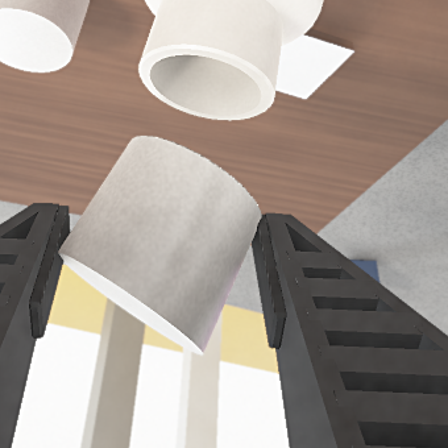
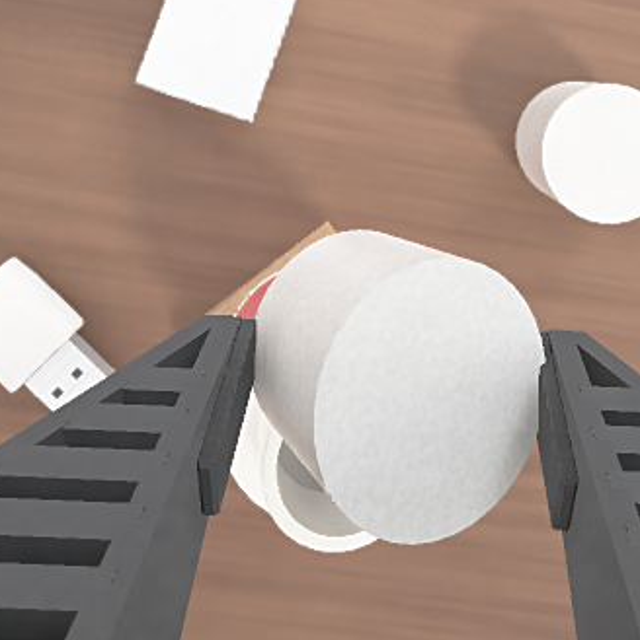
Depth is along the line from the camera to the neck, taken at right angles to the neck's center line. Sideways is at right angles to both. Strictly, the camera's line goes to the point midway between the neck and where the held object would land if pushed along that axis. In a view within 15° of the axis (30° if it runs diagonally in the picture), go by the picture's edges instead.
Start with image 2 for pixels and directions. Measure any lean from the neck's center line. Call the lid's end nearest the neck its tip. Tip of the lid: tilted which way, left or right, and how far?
14° to the left
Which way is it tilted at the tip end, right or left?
left
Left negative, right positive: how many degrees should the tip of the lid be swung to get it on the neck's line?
14°
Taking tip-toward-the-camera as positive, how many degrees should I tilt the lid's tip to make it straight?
-7 degrees
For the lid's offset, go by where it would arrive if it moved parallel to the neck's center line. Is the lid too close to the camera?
Yes.
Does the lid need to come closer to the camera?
No.
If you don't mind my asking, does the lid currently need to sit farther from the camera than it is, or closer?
farther
